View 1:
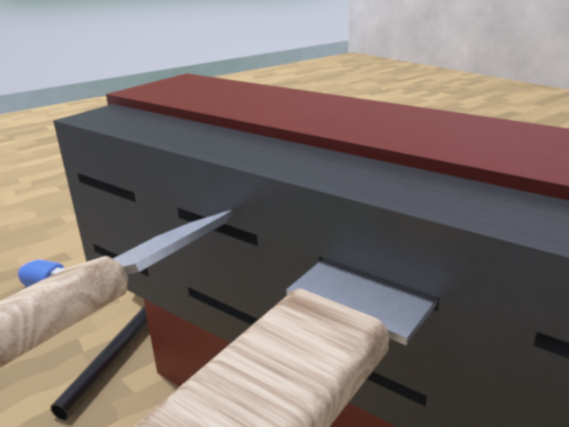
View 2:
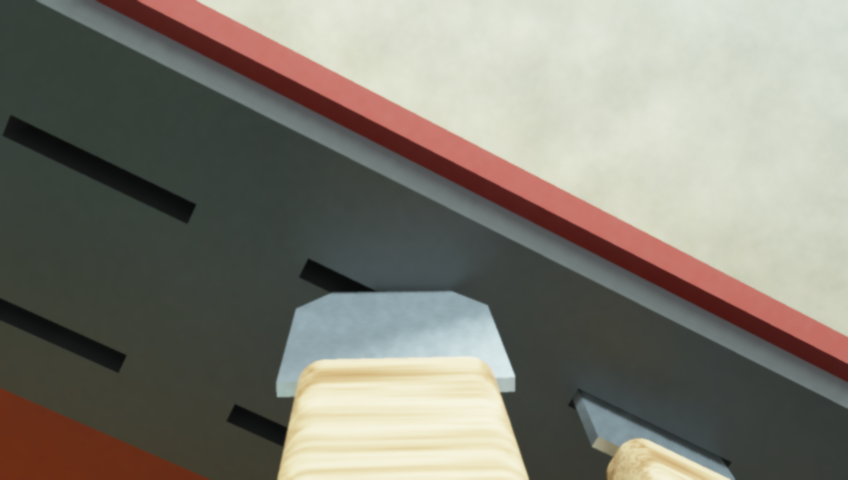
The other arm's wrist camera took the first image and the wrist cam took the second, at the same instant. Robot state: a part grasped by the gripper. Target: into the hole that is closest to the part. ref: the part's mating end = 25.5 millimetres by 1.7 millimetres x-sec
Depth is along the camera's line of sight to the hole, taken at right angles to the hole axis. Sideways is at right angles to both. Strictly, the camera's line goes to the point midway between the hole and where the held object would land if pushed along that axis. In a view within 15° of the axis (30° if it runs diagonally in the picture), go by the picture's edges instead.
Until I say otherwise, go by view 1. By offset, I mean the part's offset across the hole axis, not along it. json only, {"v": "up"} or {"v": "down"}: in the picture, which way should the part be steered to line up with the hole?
{"v": "down"}
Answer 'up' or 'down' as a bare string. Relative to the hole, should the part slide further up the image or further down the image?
down
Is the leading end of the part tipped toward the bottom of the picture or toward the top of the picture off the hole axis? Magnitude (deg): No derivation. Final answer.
down, 1°
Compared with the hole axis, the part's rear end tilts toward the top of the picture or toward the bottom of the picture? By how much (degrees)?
up, 1°
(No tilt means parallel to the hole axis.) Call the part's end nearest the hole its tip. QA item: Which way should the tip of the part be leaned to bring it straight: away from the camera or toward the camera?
The tip should be leaned 2° toward the camera.
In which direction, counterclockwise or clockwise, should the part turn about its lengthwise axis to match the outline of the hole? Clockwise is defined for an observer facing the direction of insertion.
clockwise
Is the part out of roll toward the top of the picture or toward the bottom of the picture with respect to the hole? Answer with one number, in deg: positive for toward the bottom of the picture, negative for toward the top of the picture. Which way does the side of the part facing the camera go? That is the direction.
-27
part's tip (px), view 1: [211, 217]
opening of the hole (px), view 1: [215, 225]
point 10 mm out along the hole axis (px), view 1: [186, 242]
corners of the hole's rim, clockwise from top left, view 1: [176, 207], [257, 234], [258, 246], [178, 217]
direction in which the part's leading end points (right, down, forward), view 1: [0.57, -0.35, 0.75]
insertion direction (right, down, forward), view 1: [0.58, -0.38, 0.72]
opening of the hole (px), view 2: [388, 308]
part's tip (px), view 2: [391, 294]
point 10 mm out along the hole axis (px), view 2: [387, 334]
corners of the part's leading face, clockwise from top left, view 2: [332, 292], [450, 290], [449, 296], [332, 298]
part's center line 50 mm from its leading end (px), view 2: [401, 471]
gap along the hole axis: 0 mm
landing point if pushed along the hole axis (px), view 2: [391, 293]
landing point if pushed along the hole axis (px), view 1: [212, 217]
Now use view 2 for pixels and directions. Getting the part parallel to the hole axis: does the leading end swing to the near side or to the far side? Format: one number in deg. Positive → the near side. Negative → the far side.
1
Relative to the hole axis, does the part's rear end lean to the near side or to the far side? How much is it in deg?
near side, 1°
